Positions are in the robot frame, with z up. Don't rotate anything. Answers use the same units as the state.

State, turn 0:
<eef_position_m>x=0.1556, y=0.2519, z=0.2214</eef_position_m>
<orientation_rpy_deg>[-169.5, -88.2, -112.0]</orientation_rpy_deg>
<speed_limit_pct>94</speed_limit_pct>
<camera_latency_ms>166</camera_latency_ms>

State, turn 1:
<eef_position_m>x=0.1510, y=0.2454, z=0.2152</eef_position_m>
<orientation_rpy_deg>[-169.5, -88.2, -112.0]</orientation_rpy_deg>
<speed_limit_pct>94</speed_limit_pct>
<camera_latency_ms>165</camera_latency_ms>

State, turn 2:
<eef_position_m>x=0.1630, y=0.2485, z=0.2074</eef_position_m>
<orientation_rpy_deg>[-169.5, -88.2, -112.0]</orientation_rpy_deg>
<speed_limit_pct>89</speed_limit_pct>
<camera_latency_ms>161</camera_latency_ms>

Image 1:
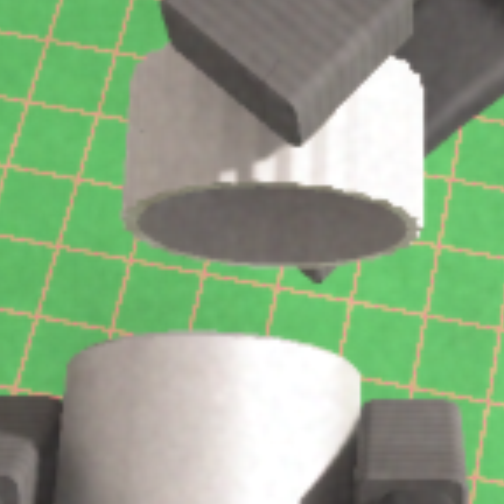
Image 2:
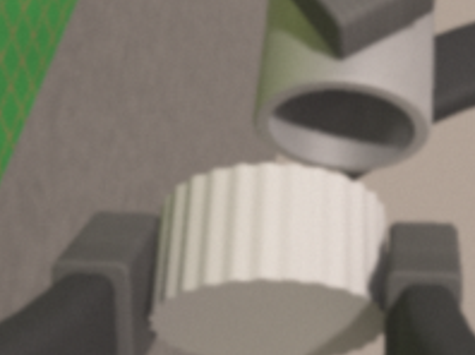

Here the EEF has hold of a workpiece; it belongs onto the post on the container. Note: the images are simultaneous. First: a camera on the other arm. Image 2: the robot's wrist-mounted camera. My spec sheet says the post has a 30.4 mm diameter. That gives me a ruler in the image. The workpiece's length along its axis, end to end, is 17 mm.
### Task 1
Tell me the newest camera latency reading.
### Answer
161 ms
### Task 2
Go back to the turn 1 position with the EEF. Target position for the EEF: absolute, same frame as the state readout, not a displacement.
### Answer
x=0.1510, y=0.2454, z=0.2152
